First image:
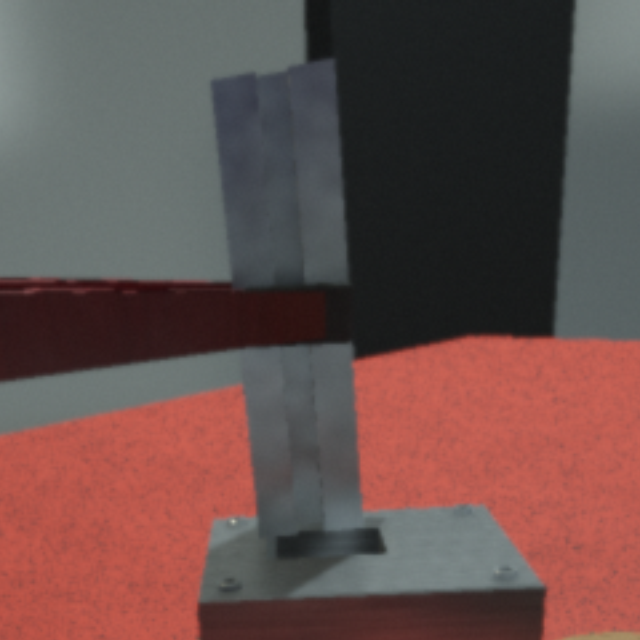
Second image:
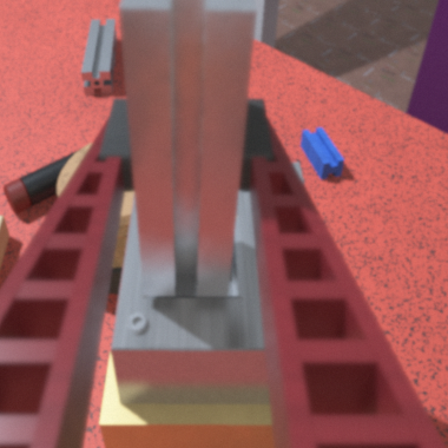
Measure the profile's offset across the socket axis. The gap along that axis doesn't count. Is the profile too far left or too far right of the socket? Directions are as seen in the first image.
left
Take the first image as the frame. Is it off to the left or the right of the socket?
left
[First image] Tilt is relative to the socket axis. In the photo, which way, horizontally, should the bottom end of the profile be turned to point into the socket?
Left
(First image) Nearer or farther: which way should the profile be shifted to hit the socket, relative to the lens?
Nearer
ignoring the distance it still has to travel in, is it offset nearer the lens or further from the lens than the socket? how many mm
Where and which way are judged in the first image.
further from the lens, 1.8 mm
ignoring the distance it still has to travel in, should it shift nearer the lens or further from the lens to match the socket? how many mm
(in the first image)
nearer the lens, 1.8 mm
